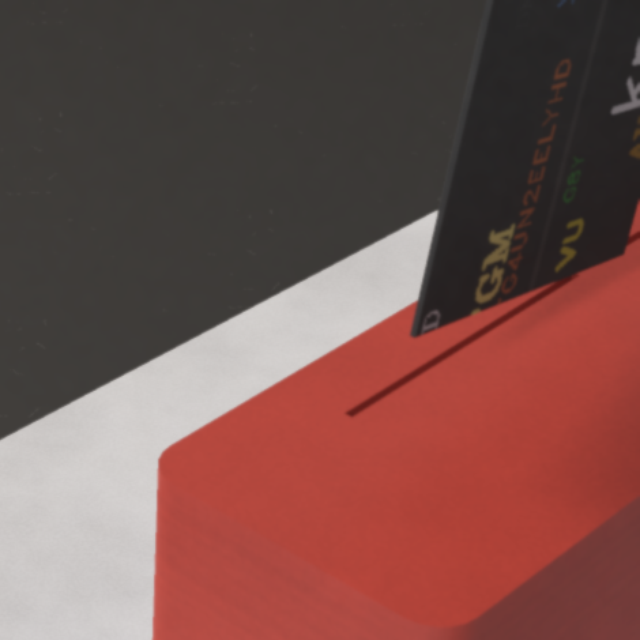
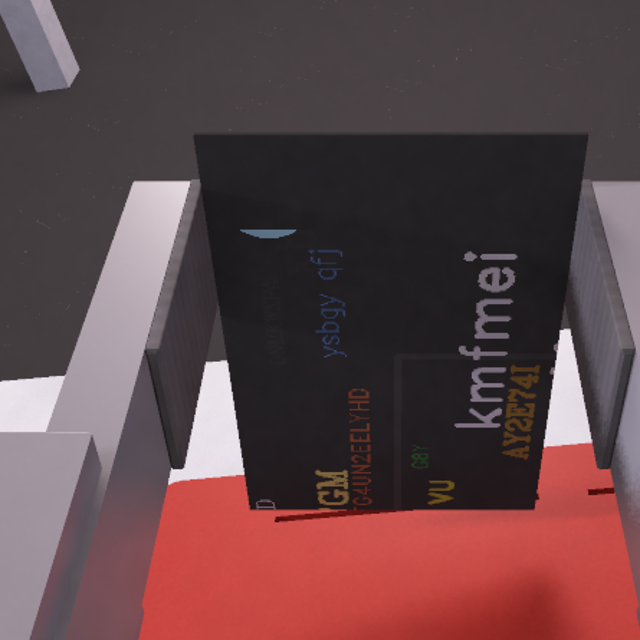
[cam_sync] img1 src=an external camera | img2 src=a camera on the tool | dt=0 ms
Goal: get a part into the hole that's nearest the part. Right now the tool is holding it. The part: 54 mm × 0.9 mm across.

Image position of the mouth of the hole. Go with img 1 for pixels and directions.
(468, 340)

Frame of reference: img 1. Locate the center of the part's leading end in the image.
(523, 293)

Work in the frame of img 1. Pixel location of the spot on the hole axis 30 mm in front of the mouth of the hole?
(493, 153)

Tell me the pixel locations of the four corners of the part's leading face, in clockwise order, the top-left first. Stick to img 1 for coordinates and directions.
(415, 334), (613, 255), (619, 257), (421, 336)

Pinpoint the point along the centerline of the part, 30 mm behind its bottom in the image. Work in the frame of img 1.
(576, 86)

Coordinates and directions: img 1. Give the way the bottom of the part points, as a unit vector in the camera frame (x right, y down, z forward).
[-0.11, 0.88, 0.46]

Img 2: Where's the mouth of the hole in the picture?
(404, 508)

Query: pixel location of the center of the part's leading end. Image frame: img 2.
(392, 508)

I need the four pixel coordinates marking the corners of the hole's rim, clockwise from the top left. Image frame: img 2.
(279, 516), (533, 494), (534, 500), (279, 521)

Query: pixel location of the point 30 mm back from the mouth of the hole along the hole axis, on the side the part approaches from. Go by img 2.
(376, 412)

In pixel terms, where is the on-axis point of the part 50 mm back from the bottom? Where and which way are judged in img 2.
(391, 320)

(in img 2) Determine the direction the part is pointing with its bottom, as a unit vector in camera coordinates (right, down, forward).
[0.00, 0.79, 0.61]

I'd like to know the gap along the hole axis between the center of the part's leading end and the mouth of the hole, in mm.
11 mm

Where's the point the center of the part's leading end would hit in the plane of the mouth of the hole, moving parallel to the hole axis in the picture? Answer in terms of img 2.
(402, 542)

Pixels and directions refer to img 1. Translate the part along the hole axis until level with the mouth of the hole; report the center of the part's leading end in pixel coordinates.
(512, 362)

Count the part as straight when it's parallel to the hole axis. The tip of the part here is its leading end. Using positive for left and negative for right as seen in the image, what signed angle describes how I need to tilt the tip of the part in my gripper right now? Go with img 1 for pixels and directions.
-5°

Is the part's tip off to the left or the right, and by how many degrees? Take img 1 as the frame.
The left, 5°

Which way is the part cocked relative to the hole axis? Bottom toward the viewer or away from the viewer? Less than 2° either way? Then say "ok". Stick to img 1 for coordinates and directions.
toward

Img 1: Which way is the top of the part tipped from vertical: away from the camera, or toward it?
away

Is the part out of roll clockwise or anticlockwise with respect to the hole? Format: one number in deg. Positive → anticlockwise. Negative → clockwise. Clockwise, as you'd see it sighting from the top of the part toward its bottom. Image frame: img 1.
1

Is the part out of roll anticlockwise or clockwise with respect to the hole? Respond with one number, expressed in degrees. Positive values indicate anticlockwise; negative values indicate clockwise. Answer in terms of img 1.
1

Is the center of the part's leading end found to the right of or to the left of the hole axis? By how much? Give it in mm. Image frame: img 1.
right, 7 mm

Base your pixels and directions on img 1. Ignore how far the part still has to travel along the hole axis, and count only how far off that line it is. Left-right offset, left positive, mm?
-7 mm

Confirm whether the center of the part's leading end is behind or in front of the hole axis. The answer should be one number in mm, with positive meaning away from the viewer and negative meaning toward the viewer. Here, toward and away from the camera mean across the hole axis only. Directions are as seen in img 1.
-4
